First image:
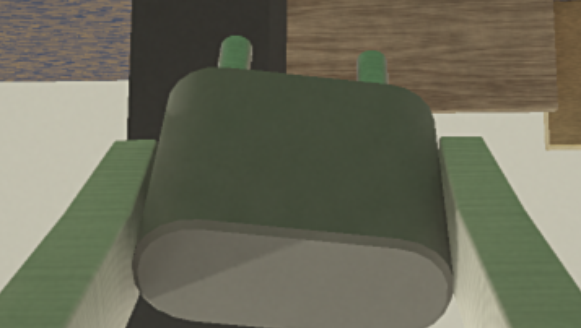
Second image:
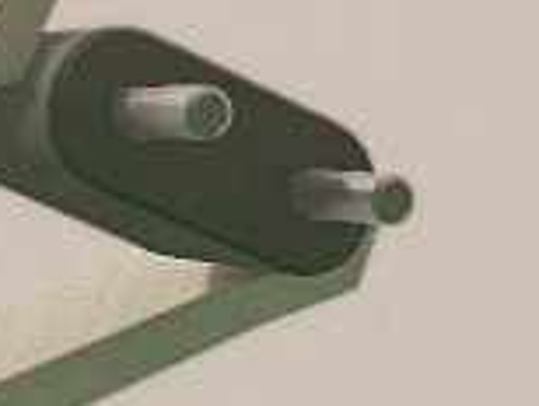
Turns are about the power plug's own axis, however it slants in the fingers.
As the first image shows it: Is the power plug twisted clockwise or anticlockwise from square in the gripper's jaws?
Clockwise
